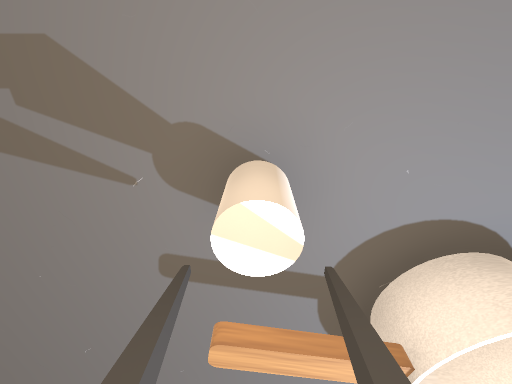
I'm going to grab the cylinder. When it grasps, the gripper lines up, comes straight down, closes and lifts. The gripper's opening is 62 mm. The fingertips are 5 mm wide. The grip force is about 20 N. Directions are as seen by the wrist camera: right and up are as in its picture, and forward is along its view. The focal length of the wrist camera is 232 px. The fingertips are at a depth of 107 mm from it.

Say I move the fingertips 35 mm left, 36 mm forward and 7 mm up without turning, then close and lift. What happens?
A finger hits the cylinder on the way in.

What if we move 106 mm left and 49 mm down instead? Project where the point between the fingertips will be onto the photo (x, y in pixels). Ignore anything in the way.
(27, 375)

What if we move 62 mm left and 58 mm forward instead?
(170, 242)
